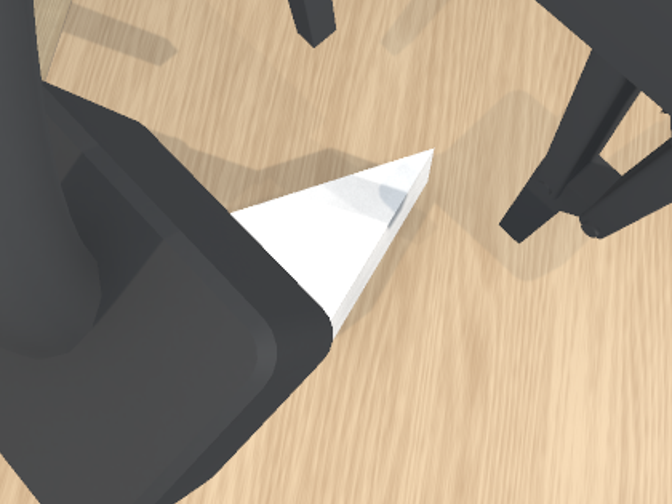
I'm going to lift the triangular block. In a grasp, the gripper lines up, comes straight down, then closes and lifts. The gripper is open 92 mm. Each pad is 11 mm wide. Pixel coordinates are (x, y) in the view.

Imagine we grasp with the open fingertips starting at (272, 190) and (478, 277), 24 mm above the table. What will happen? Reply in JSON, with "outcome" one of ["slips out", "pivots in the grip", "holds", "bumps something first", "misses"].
{"outcome": "holds"}
